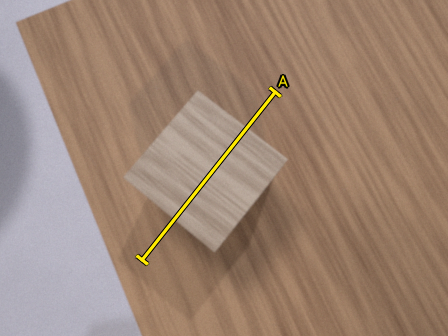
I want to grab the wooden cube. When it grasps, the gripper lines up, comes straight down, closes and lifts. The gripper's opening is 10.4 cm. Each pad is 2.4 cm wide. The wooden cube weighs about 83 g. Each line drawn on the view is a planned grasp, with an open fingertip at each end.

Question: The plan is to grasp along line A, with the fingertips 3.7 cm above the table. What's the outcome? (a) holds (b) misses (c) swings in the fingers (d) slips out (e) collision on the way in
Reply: a
